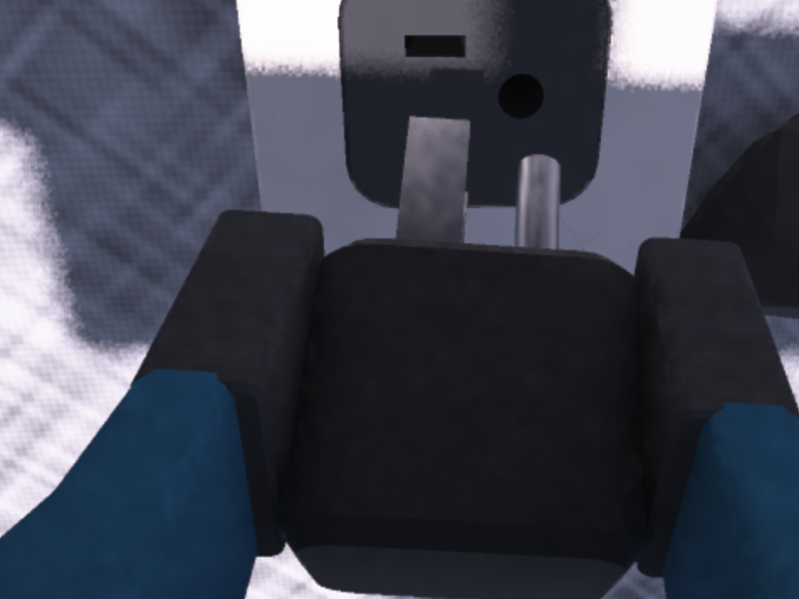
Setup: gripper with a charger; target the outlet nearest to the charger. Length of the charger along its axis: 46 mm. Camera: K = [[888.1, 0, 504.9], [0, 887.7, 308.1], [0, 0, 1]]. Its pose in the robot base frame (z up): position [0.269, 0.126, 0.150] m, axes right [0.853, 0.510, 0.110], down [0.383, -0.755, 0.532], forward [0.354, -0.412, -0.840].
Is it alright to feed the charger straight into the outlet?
No. Tilt the charger's rear end 14° right and 27° closer to the camera, pivoting on its tip. Move the charger 1 mm right and 1 mm closer to the camera. Then guide it straight in.

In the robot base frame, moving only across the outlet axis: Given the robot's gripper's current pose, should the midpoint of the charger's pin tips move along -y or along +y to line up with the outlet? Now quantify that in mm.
+y, 1 mm

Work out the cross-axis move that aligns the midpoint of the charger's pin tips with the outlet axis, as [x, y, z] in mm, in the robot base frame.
[-0.4, 1.3, 0.0]

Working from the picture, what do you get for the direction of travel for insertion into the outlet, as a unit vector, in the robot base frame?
[0.00, 0.00, -1.00]

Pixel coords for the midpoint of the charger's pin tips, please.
x=486, y=161

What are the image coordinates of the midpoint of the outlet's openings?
x=475, y=96

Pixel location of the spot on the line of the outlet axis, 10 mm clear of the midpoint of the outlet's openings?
x=482, y=124

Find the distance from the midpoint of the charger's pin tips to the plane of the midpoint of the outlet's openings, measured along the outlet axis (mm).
18 mm

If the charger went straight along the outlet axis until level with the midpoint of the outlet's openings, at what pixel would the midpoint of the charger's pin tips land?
x=473, y=106

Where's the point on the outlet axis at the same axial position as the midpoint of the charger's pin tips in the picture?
x=488, y=149

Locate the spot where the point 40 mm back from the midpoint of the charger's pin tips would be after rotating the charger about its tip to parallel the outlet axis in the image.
x=536, y=373

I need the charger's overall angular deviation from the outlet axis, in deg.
30°
